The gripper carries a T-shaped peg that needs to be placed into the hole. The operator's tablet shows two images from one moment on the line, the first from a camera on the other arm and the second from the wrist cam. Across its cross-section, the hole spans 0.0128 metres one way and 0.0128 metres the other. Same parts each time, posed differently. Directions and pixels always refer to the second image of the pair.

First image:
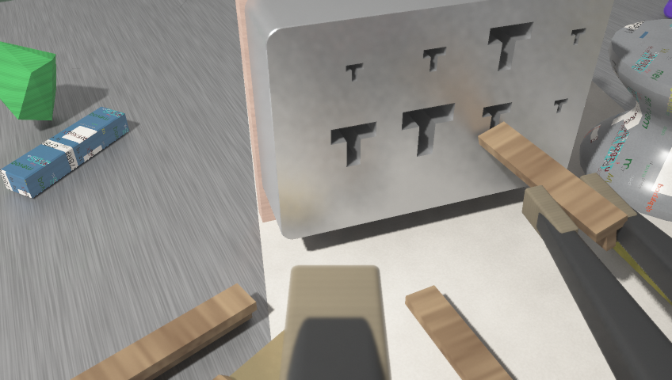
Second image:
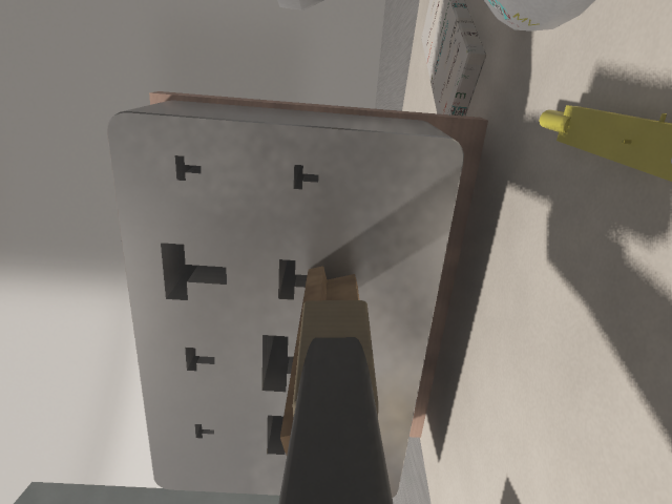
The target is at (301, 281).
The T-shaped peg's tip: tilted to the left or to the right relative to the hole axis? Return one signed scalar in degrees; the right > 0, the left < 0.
0.5
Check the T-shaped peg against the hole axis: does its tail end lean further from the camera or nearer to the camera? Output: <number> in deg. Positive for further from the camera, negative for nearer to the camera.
-5.4

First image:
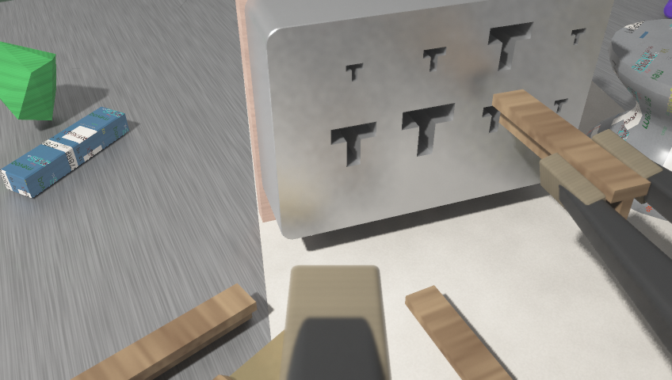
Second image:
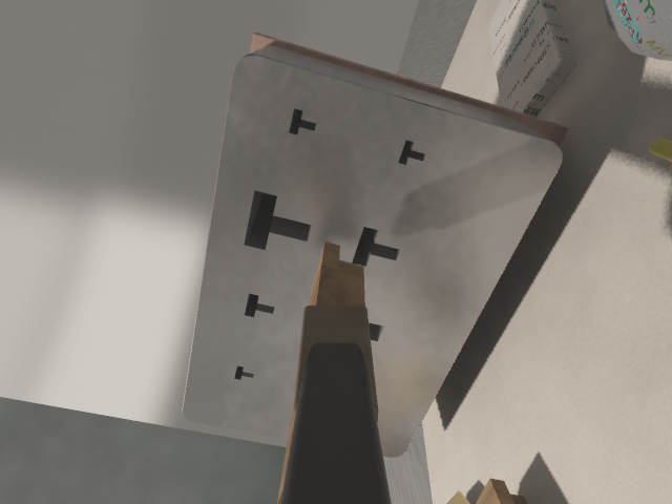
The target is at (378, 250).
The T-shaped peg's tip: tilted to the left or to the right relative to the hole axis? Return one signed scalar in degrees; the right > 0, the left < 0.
2.2
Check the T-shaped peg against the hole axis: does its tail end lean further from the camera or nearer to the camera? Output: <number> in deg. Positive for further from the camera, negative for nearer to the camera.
-0.9
